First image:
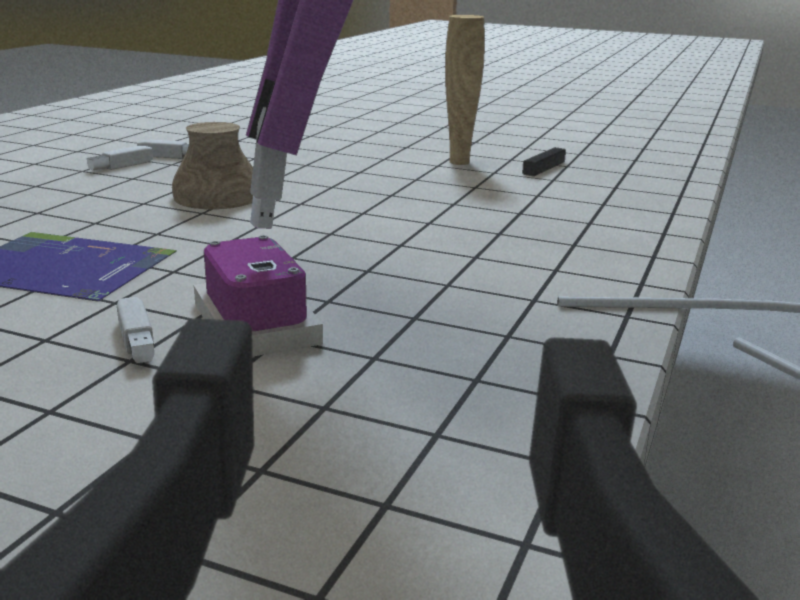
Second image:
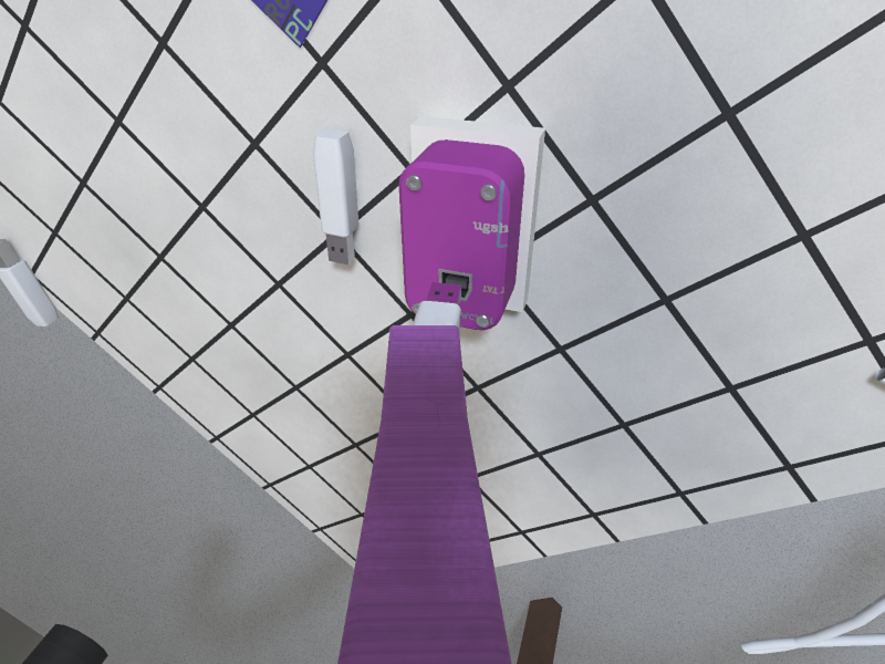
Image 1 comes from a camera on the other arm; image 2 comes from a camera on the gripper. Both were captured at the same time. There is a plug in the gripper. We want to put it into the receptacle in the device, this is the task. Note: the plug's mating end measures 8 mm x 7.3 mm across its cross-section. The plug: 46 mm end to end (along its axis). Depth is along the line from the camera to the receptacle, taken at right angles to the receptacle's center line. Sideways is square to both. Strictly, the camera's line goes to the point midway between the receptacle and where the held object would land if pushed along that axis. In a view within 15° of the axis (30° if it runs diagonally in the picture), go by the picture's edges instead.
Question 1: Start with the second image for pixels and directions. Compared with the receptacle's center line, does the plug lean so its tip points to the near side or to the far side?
far side

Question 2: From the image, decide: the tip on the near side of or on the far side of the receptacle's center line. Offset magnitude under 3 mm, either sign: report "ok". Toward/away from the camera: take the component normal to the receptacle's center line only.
near side
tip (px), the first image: [262, 226]
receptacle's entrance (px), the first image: [263, 266]
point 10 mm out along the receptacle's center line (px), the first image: [262, 242]
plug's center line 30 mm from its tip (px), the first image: [271, 151]
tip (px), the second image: [446, 294]
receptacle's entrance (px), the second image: [455, 285]
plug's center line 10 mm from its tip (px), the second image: [441, 314]
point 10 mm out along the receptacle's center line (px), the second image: [444, 303]
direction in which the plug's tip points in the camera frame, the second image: [0.15, -0.57, 0.81]
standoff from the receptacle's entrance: 14 mm
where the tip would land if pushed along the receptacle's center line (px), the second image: [462, 268]
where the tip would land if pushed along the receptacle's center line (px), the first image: [263, 260]

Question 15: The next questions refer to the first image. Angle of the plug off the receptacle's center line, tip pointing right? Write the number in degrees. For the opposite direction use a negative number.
-9.0

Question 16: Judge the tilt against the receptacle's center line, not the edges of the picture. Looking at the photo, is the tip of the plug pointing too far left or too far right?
It's pointing too far left.
